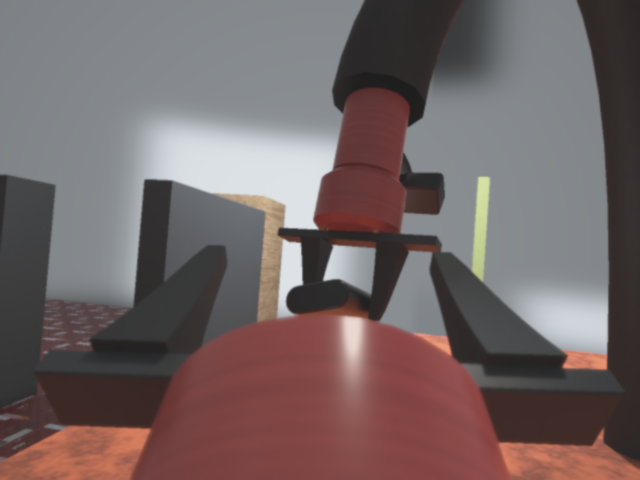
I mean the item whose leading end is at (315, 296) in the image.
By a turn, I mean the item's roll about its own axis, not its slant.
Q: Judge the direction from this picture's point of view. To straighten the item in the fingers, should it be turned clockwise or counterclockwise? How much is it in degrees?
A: Clockwise, 16°
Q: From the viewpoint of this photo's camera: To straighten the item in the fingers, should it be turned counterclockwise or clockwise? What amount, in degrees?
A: Clockwise, 16°
